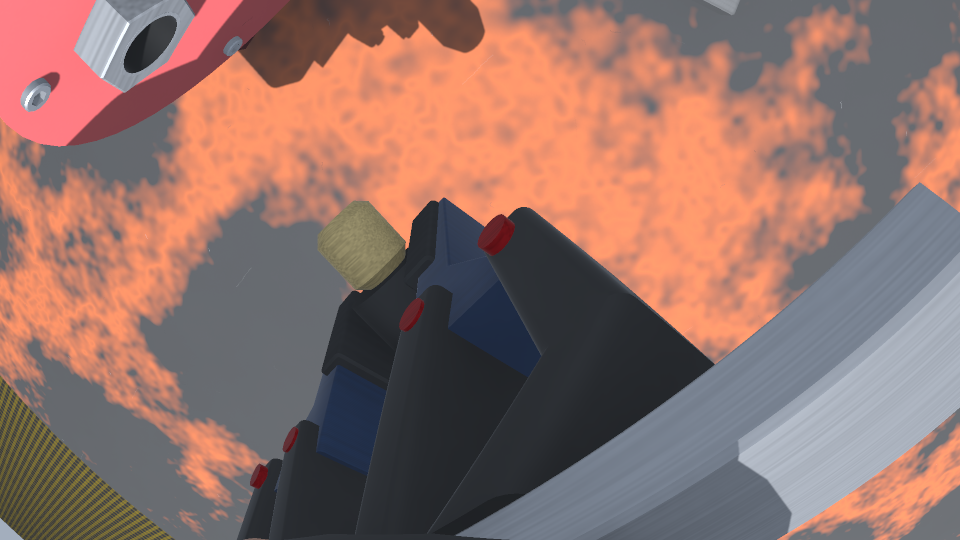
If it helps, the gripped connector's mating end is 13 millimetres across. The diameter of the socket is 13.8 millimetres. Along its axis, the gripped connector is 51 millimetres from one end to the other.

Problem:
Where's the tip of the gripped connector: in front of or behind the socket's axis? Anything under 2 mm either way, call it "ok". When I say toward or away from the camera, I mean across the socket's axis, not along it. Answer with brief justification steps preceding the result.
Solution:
Tip at [335, 217], socket at [150, 44]
Gap along the axis ≈ 51.0 mm
Pushed straight in, it lands at [149, 45]
Its miss has a component of 0.1 px toward the viewer
Scale that way ≈ 2.23 px/mm
Offset = 0.1 / 2.23 = 0.0 mm
So: ok

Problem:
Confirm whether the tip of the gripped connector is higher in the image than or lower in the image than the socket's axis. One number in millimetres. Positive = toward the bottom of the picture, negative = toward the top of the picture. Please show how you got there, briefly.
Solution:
Tip at [335, 217], socket at [150, 44]
Gap along the axis ≈ 51.0 mm
Pushed straight in, it lands at [149, 45]
Its miss has a component of 1.4 px toward the bottom of the picture
Scale that way ≈ 5.25 px/mm
Offset = 1.4 / 5.25 = 0.3 mm
So: 0.3

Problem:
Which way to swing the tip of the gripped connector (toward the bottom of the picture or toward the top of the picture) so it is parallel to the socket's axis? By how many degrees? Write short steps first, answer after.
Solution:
Tip at [335, 217]
10 mm back along its center line: [372, 257]
If it were straight, that would be at [376, 253]
The difference has a component of 5.1 px toward the bottom of the picture
At about 5.4 px/mm, that's 5.1 / 5.4 = 0.9 mm
Its back end leans asin(0.9 / 10) = 5° that way, so its tip points toward the top of the picture
So: down, 5 deg

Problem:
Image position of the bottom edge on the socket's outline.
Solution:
[126, 71]

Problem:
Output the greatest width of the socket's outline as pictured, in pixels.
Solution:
72 px

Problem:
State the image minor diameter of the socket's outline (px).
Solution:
31 px

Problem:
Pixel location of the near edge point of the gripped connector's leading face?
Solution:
[335, 217]

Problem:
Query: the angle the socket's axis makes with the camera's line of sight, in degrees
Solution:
62 deg

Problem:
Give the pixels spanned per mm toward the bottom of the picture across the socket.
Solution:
5.2

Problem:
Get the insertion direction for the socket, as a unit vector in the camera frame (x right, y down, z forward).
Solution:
[-0.71, -0.65, -0.26]

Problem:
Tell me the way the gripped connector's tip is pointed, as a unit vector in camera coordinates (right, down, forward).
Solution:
[-0.66, -0.72, -0.23]
